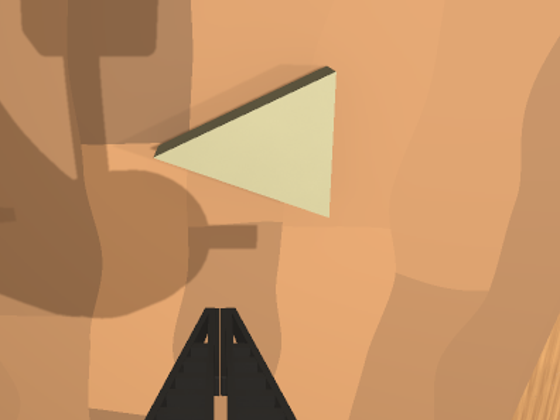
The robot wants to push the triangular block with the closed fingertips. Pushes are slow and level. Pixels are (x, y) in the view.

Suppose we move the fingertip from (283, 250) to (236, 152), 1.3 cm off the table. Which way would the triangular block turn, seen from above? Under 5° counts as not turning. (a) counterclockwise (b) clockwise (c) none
b
